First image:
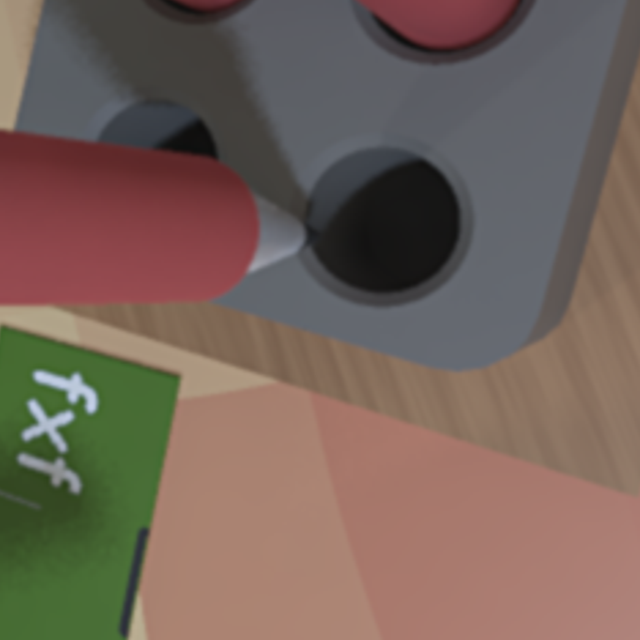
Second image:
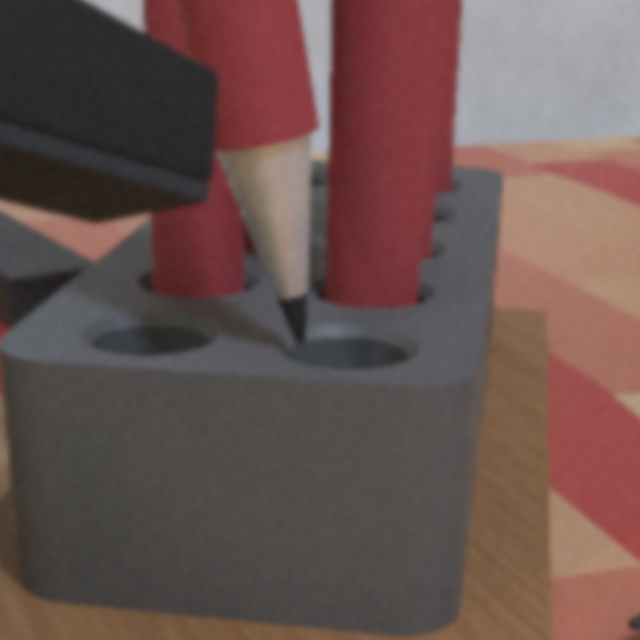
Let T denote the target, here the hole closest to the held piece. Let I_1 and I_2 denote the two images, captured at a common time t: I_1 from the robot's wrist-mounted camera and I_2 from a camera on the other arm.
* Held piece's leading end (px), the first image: (313, 236)
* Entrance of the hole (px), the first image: (377, 219)
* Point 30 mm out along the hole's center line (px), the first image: (323, 213)
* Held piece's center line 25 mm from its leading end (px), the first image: (227, 230)
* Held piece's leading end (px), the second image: (300, 341)
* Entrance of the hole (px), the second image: (347, 345)
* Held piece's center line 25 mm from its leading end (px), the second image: (273, 193)
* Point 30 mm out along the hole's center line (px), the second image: (352, 166)
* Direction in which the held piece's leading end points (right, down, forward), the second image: [0.18, 0.90, 0.41]
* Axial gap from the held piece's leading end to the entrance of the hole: 1.7 mm
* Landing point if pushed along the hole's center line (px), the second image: (300, 350)
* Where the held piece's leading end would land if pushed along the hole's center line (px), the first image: (316, 236)
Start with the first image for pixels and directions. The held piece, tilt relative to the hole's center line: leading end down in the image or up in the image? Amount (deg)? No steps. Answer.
1 deg down
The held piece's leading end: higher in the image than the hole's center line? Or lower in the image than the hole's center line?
Lower
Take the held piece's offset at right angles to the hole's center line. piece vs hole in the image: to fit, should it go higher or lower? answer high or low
high
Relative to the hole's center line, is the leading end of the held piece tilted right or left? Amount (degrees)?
11 deg right
